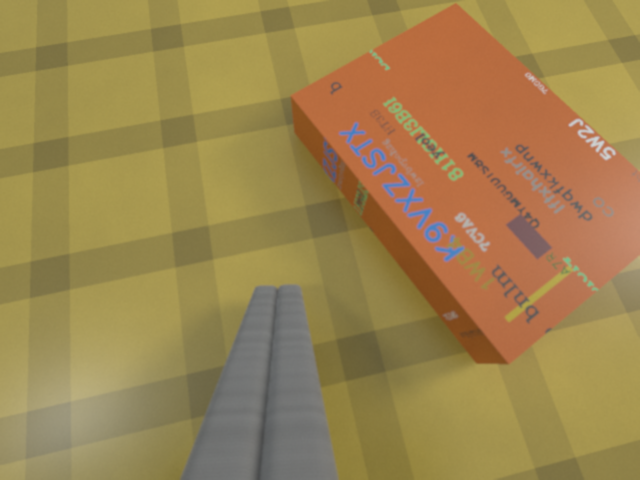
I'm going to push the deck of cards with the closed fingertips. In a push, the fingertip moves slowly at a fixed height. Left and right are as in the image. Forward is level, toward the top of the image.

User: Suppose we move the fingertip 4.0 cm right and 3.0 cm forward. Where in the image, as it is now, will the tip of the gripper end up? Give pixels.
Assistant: (413, 199)

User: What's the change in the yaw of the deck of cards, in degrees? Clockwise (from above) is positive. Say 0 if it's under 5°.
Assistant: 0
